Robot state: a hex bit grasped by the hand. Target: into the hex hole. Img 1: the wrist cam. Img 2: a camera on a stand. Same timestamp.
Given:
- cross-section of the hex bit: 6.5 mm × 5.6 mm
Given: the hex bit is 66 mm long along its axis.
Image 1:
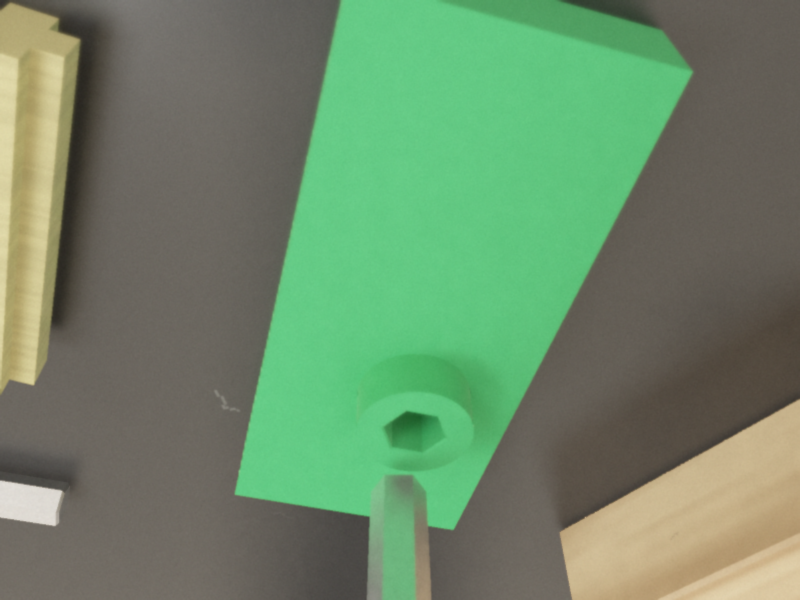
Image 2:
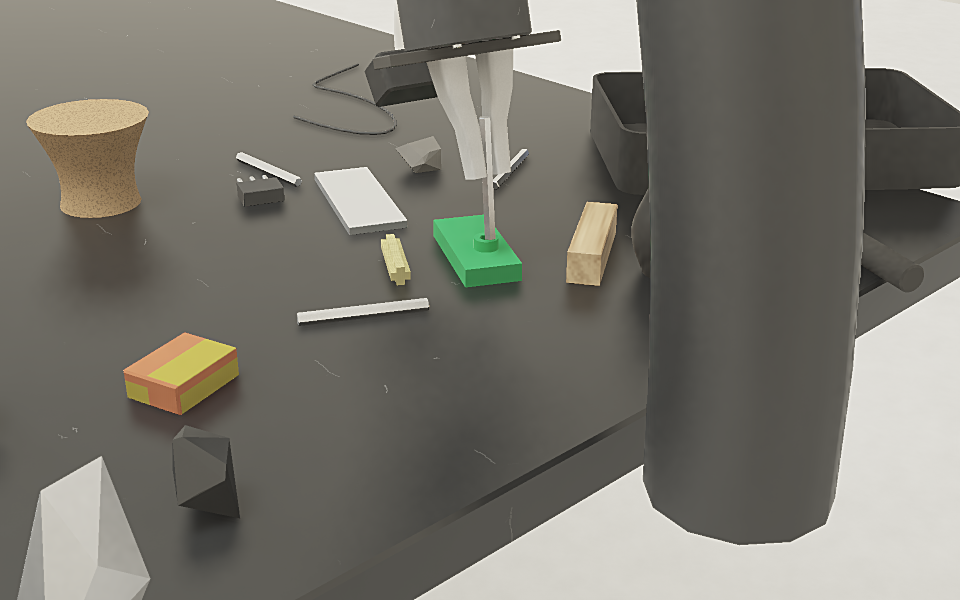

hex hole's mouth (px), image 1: (414,433)
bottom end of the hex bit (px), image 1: (398,489)
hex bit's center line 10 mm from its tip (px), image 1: (398,559)
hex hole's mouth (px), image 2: (486,237)
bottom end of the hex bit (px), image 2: (490,238)
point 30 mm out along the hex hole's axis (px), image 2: (486,185)
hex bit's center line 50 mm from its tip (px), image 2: (485,147)
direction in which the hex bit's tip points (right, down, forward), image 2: [0.05, 0.93, 0.36]
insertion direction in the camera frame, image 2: [0.00, 0.89, 0.45]
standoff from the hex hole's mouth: 2 mm
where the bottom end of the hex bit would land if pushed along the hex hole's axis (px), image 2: (490,242)
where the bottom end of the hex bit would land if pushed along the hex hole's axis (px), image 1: (398,473)

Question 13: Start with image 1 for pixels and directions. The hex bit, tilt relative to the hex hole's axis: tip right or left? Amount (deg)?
0 deg

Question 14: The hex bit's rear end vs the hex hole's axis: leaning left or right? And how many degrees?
0 deg

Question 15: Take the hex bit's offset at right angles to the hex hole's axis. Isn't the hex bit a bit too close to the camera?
No

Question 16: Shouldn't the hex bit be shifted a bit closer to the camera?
Yes

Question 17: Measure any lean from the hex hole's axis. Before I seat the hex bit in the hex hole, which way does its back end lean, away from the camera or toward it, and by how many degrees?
Toward the camera, by 6 degrees.

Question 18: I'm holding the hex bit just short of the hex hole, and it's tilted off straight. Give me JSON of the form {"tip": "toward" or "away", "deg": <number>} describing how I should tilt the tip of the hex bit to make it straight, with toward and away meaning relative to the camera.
{"tip": "toward", "deg": 6}

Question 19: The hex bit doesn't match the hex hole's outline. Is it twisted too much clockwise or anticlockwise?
anticlockwise

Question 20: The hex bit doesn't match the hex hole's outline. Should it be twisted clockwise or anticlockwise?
clockwise

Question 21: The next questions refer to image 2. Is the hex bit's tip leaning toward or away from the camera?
It's leaning toward the camera.
